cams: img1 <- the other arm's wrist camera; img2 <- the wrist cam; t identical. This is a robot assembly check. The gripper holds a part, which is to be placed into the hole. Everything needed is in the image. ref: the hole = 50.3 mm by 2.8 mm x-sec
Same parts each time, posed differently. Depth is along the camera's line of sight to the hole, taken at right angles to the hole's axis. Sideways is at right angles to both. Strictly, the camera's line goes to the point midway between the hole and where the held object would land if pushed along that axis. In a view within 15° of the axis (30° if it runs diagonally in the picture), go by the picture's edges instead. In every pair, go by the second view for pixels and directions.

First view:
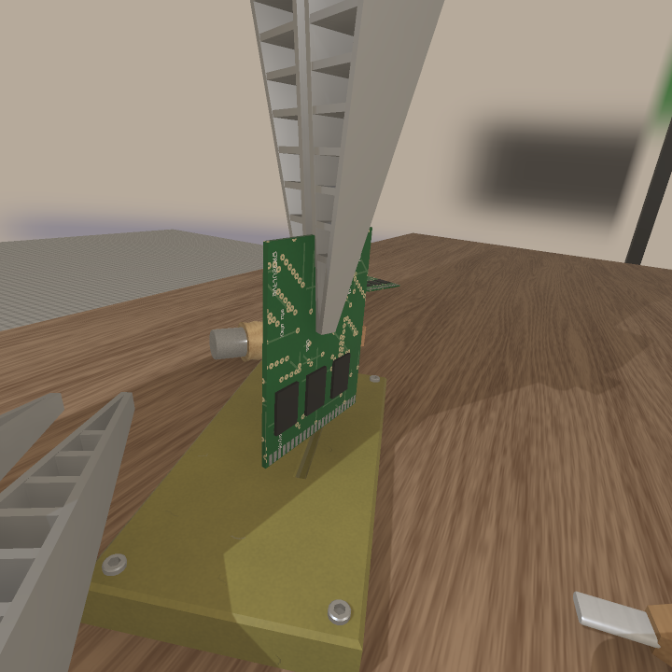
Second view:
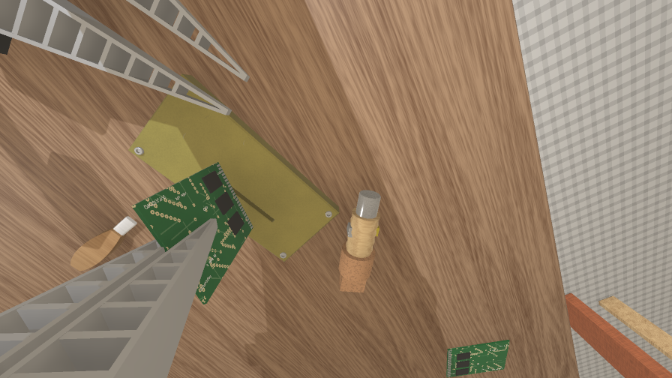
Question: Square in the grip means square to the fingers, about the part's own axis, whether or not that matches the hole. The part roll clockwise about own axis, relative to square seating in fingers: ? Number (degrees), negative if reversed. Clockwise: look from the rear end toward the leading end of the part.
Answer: -19
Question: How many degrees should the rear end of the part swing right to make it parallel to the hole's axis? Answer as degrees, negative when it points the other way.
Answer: 2
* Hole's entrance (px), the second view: (244,199)
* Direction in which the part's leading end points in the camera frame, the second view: [-0.04, -0.34, 0.94]
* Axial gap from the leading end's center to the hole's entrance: 3.4 mm

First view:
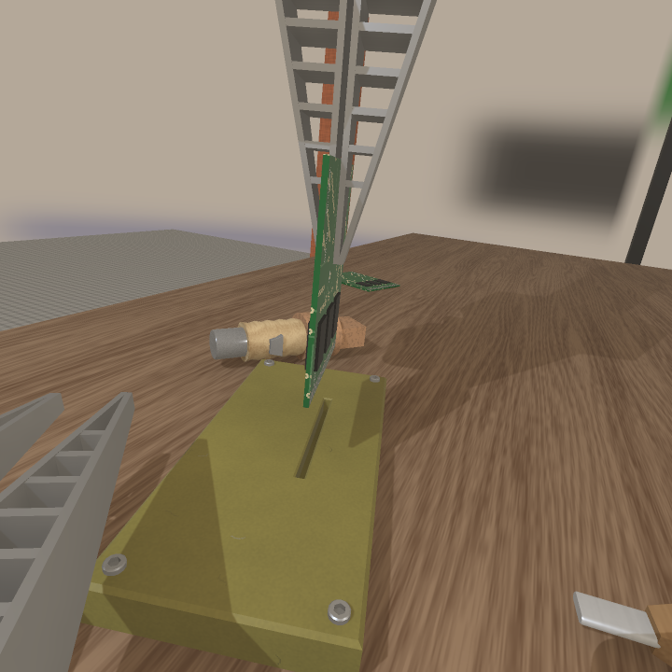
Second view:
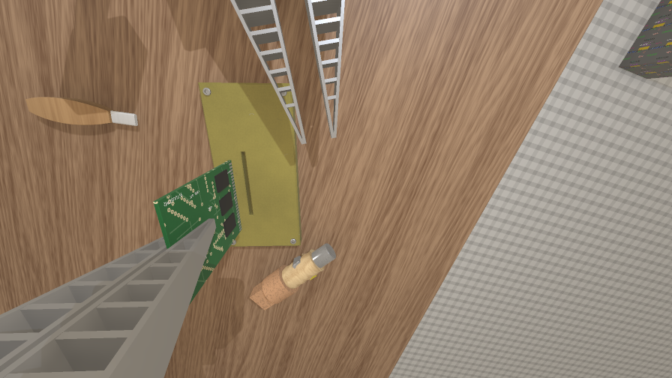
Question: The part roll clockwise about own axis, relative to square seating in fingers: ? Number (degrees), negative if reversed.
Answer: 0
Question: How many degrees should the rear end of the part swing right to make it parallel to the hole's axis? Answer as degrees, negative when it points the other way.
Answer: 0
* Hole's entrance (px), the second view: (247,185)
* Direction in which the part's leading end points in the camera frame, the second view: [-0.04, -0.34, 0.94]
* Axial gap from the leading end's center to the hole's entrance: 22.7 mm

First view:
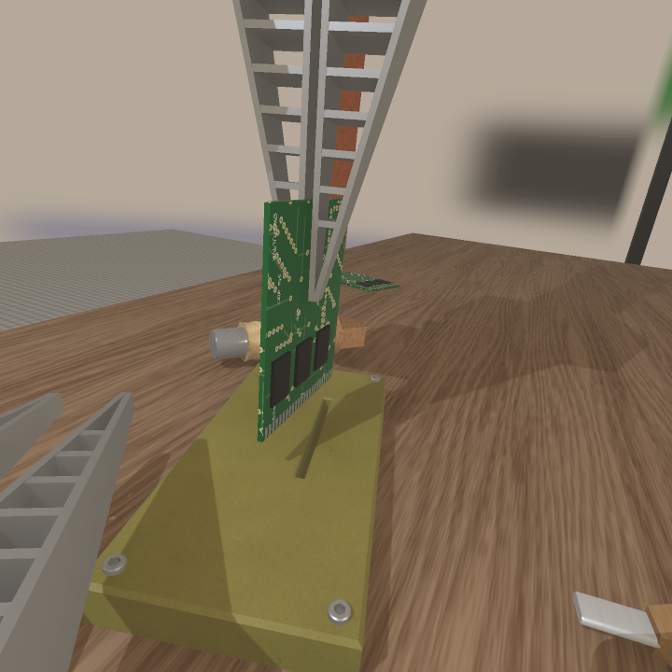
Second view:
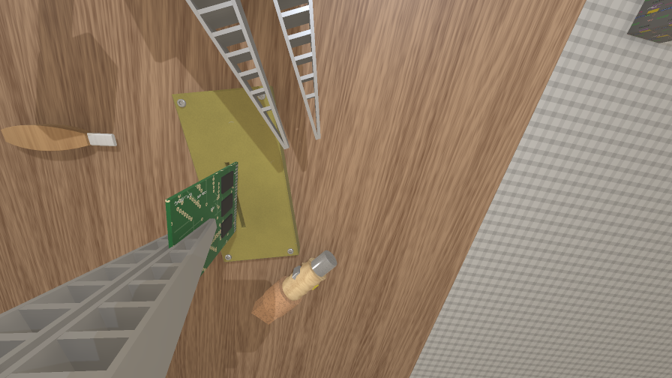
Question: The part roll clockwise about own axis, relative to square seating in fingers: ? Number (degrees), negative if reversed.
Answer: 9
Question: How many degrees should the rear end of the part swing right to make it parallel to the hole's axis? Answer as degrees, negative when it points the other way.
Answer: 0
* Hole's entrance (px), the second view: (235,197)
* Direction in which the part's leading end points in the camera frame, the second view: [-0.04, -0.32, 0.95]
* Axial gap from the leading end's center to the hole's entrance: 11.9 mm

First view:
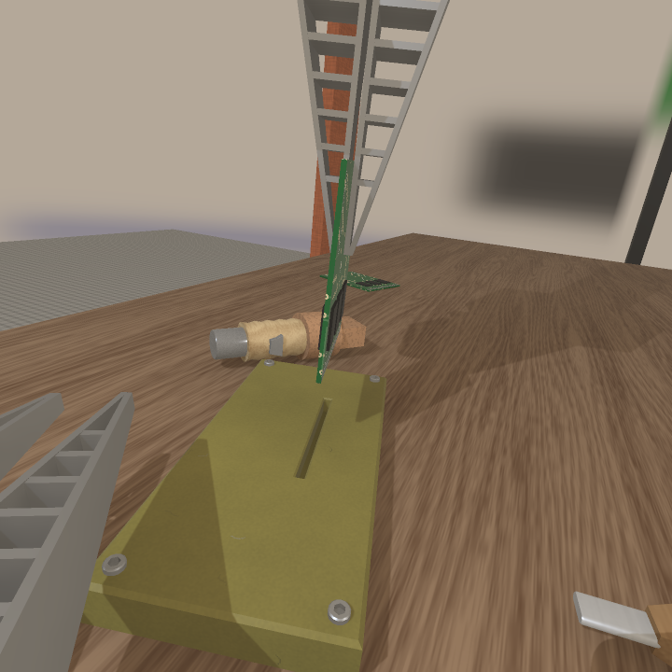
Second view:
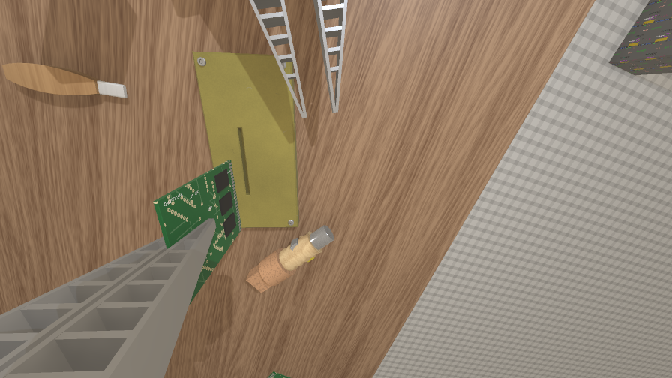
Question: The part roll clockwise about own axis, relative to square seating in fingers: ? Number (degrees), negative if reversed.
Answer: 0
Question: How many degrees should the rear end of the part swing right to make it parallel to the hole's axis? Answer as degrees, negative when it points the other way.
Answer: 1
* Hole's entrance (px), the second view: (244,163)
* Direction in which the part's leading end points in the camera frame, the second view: [-0.04, -0.34, 0.94]
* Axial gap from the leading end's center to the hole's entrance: 23.5 mm
